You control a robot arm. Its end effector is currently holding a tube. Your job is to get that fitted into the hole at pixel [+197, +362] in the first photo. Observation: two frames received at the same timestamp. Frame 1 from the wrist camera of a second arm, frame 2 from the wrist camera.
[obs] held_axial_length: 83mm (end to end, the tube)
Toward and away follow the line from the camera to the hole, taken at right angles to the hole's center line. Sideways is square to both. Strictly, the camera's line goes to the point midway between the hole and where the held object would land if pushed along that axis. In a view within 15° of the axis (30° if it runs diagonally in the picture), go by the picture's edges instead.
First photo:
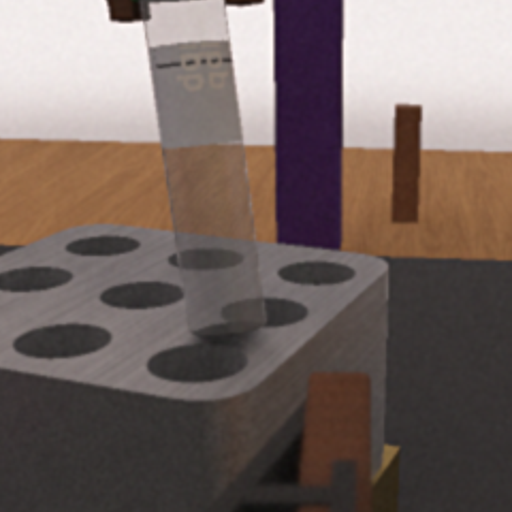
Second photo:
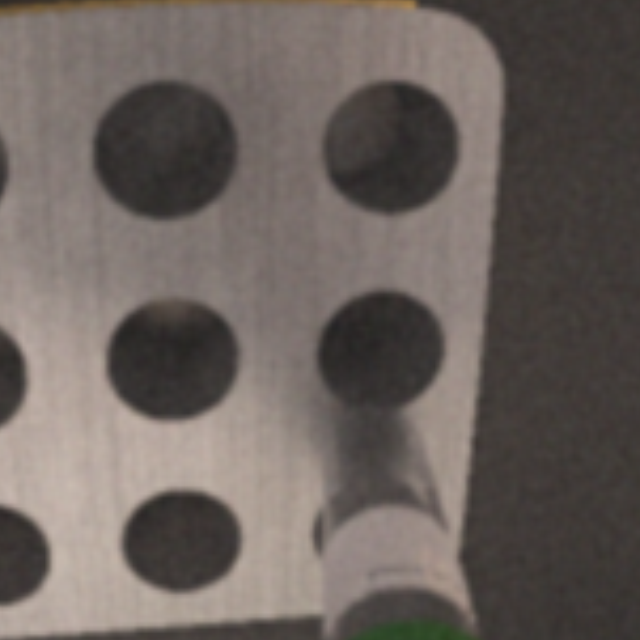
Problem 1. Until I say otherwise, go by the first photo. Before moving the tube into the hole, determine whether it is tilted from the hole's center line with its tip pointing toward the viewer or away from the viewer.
Toward
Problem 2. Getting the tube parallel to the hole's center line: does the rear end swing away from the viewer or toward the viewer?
Toward
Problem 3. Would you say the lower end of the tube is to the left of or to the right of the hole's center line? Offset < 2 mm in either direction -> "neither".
Right
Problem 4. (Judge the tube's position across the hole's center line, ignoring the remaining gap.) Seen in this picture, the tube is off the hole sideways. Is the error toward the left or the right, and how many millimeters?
Toward the right, 6.8 mm
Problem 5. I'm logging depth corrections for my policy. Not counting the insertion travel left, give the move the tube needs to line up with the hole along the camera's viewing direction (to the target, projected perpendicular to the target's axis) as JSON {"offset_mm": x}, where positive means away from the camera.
{"offset_mm": -14.5}
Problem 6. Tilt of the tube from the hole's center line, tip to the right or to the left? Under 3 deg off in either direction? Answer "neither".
Right
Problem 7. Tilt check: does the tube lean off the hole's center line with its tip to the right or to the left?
Right
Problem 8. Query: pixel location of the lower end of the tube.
(228, 329)
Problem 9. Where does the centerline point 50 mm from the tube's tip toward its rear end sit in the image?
(196, 101)
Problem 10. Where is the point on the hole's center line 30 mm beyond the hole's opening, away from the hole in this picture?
(191, 223)
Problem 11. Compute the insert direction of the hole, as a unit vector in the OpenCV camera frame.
[-0.02, 0.93, 0.36]
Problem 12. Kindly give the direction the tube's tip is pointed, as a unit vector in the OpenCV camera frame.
[0.10, 0.97, 0.23]
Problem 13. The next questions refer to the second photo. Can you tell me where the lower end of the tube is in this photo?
(373, 452)
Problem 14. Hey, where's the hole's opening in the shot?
(371, 530)
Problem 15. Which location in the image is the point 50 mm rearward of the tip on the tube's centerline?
(395, 602)
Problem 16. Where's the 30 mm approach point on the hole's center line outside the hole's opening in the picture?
(411, 631)
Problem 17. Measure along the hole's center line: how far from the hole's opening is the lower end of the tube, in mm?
1.6 mm
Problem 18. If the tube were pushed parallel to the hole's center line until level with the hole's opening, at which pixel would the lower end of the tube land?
(371, 448)
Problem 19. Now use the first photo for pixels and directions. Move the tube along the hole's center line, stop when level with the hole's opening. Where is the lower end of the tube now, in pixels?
(228, 336)
